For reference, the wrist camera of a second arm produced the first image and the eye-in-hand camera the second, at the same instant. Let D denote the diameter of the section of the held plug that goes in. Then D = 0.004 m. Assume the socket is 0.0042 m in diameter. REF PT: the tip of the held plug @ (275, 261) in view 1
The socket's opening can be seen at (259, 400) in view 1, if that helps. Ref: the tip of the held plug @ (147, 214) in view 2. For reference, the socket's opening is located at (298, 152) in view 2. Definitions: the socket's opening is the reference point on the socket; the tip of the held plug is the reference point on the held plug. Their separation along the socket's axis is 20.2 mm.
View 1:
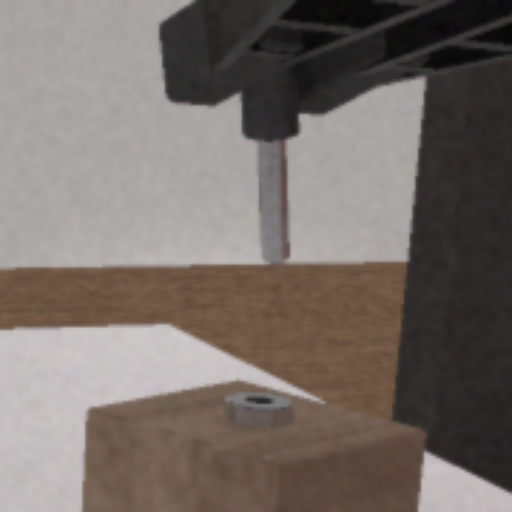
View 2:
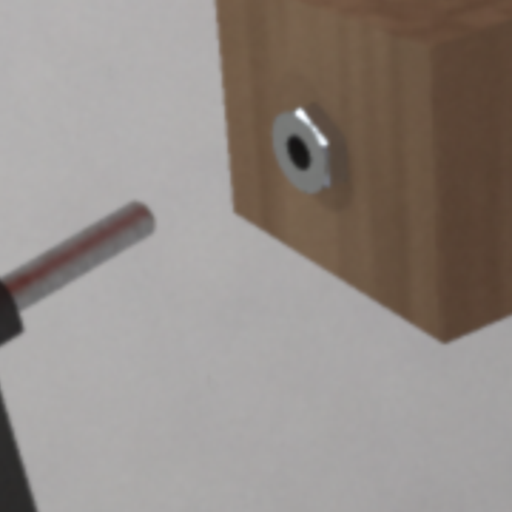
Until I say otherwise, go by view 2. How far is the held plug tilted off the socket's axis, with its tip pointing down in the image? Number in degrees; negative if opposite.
-10

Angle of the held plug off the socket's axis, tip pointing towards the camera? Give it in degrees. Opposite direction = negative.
+5

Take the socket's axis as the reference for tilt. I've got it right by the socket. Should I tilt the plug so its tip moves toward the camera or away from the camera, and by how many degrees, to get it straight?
Tip away from the camera, 5°

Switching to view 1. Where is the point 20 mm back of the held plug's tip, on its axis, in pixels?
(270, 118)

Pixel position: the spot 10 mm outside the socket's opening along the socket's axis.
(265, 331)

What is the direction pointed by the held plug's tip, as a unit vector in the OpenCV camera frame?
[0.04, 0.87, 0.50]

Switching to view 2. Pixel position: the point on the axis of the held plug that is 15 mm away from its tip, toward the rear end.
(27, 284)

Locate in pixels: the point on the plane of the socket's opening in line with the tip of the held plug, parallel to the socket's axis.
(305, 157)

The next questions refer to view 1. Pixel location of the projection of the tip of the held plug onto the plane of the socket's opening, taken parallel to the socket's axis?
(264, 402)
